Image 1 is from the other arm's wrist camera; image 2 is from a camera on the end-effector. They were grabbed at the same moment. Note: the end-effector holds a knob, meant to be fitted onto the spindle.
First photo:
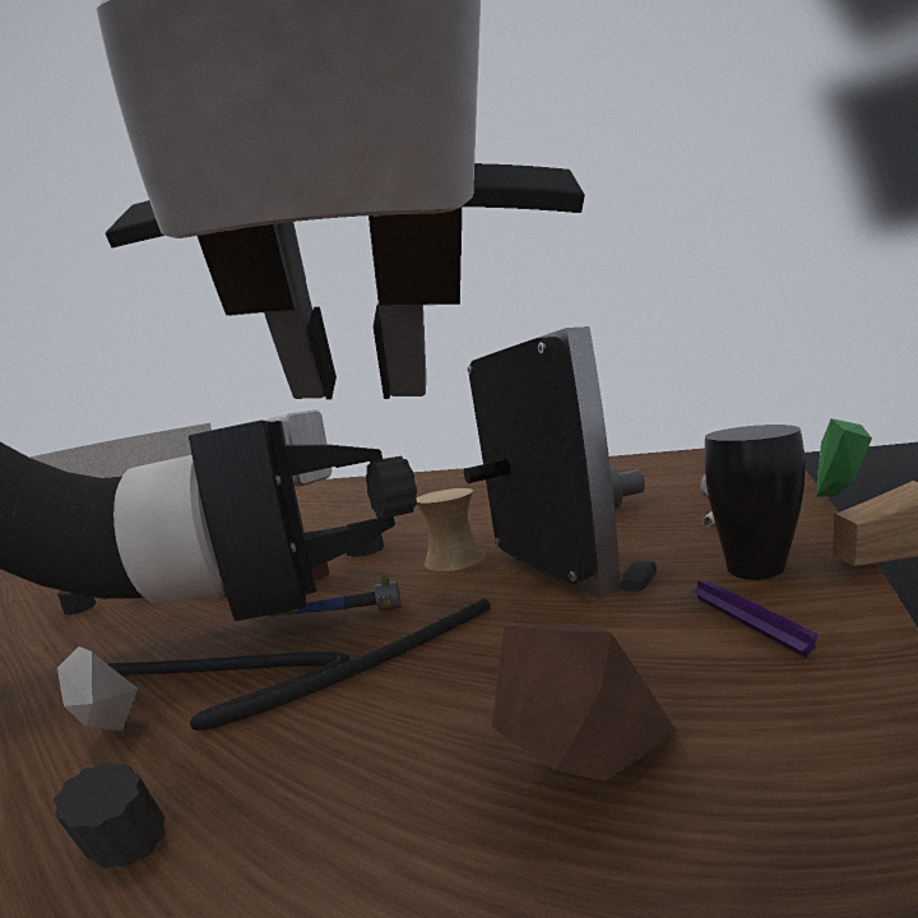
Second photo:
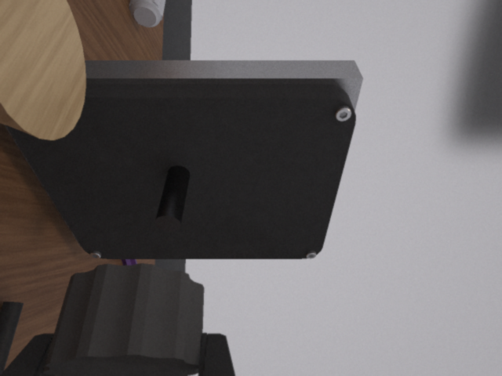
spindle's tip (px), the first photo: [466, 475]
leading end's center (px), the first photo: [405, 484]
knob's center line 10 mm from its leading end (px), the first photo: [388, 487]
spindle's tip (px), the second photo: [167, 223]
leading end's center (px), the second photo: [138, 291]
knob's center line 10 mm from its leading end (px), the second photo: [132, 334]
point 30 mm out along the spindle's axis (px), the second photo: [149, 309]
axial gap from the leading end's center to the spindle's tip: 31.5 mm
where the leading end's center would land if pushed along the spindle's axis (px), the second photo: [162, 197]
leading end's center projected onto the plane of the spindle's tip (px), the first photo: [457, 472]
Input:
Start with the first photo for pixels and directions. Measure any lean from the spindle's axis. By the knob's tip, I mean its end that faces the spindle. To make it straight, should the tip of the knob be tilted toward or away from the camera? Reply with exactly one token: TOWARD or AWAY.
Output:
TOWARD
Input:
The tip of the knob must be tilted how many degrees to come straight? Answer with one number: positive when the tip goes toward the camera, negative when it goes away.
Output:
+7.3°
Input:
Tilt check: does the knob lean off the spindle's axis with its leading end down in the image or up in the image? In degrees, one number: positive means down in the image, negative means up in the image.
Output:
+1.9
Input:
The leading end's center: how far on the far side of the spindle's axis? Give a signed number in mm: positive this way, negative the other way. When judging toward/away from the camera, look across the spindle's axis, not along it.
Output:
+13.0
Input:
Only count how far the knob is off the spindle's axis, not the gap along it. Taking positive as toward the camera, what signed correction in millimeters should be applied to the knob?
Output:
+13.0 mm
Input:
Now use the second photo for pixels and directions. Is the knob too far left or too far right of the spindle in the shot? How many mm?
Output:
Left, 3.6 mm
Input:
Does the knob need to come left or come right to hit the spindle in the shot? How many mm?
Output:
Right, 3.6 mm
